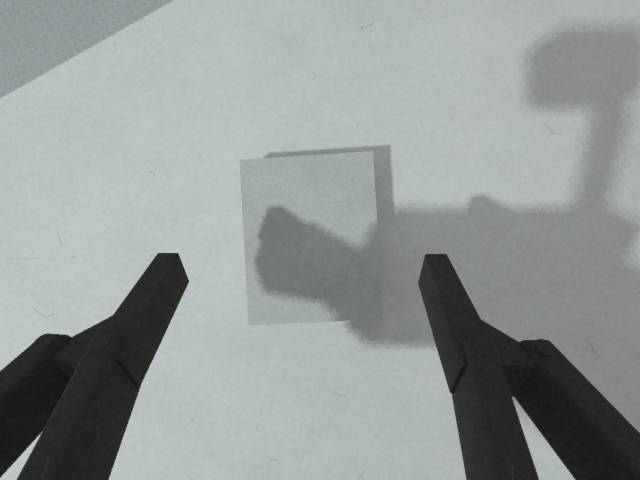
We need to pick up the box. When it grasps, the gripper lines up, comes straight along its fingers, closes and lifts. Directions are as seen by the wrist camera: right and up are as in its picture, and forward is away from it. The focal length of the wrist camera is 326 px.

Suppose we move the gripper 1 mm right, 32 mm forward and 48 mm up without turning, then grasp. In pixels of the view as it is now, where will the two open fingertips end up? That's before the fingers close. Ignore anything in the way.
(214, 157) and (401, 157)

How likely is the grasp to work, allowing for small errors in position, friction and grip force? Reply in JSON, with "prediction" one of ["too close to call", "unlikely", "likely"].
{"prediction": "unlikely"}
